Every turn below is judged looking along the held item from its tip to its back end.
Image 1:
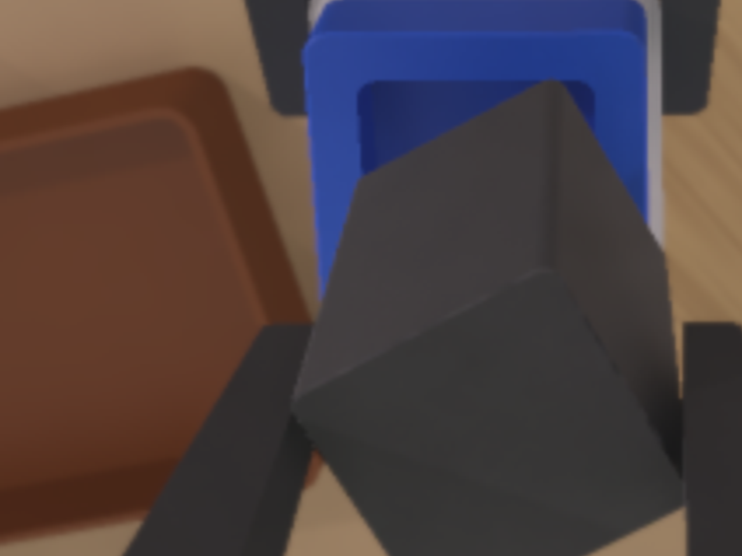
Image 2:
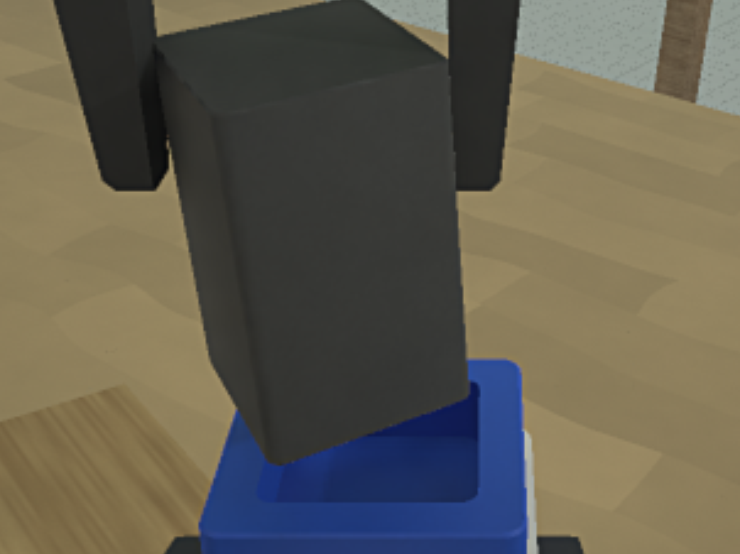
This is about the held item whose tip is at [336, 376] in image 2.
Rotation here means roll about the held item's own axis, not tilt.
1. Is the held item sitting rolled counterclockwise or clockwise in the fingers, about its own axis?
clockwise
